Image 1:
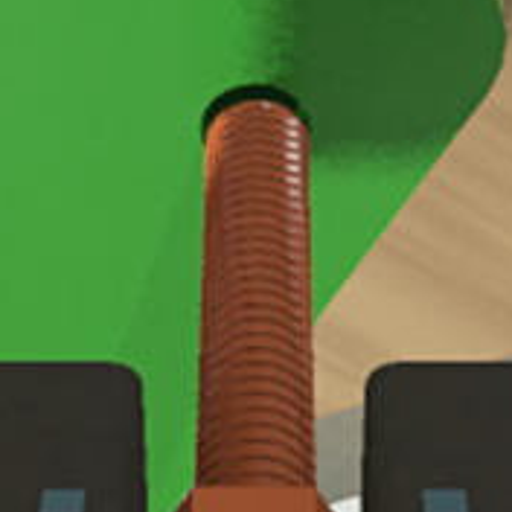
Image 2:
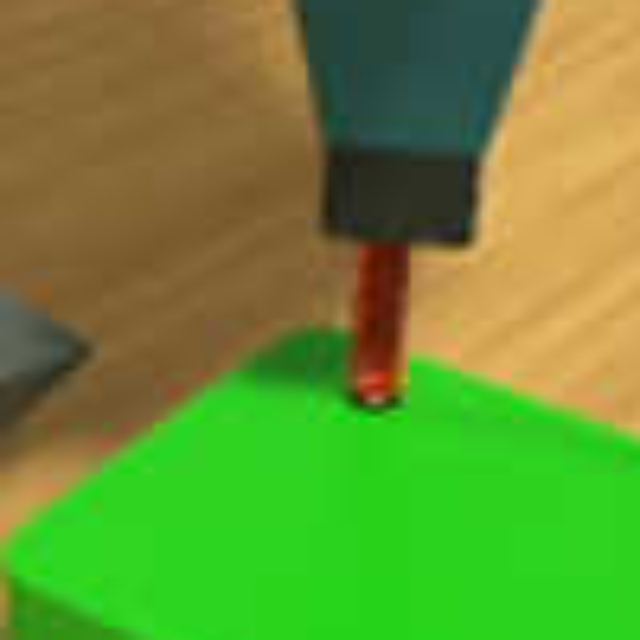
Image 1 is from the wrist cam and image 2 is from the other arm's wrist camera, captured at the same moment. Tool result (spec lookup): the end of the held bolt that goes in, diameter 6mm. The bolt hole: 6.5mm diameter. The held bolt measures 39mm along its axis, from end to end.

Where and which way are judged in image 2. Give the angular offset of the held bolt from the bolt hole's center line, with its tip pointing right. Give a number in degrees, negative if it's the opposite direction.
0
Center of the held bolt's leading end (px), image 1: (257, 141)
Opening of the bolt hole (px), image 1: (255, 129)
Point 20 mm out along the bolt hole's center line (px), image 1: (254, 354)
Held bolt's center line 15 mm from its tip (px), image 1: (256, 306)
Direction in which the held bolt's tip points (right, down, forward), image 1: [0.01, -0.59, 0.81]
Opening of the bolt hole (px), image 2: (373, 396)
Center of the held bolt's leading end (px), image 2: (373, 387)
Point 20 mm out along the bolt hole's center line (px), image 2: (384, 237)
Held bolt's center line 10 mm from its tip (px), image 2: (379, 309)
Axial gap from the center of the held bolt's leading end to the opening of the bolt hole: 1 mm
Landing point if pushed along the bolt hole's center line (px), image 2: (373, 395)
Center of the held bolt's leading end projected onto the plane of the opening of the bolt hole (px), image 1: (257, 129)
